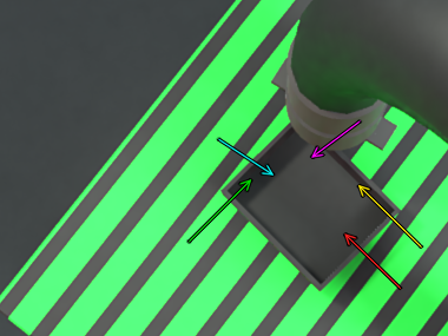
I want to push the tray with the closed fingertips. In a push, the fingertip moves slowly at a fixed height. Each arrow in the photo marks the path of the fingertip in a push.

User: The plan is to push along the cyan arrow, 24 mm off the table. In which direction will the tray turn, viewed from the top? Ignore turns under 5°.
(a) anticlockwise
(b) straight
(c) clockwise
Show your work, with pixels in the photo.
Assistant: The push goes from (218, 139) to (272, 174).
In the photo, it goes mostly right.
The center of mass is at (310, 203).
The push's line passes through the center of mass.
Pushing right, through the center of mass, slides it with almost no turn.
Answer: b
